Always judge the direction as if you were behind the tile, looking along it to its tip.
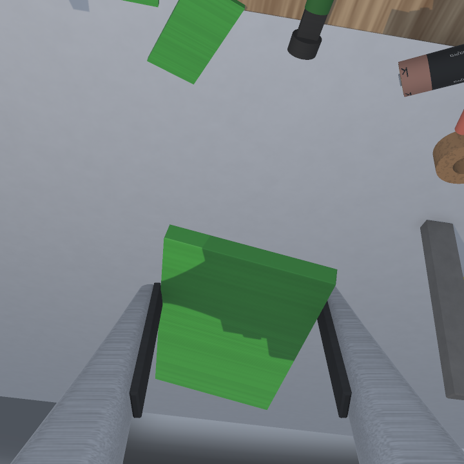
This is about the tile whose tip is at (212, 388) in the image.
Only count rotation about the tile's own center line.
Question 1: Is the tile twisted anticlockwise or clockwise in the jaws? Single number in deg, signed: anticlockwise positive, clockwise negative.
-12.7
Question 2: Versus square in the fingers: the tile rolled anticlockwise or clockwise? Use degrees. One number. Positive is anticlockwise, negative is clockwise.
-12.7
